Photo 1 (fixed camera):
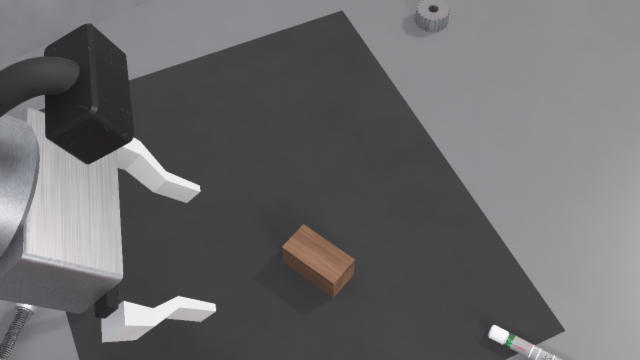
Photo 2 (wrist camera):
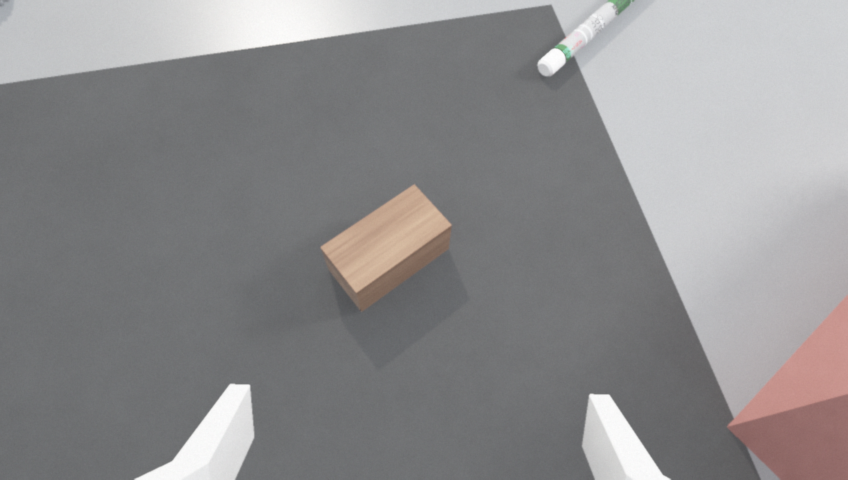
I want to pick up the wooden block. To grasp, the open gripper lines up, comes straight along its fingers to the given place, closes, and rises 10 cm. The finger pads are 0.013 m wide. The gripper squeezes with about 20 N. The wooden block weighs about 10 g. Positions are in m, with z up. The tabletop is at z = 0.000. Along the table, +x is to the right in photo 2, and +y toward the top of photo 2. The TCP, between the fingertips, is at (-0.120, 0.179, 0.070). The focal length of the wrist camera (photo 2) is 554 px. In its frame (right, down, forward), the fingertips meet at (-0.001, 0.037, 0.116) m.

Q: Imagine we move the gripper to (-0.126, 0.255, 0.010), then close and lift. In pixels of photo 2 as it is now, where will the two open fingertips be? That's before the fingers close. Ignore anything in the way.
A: (307, 223) and (498, 229)

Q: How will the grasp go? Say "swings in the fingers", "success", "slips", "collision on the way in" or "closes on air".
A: success
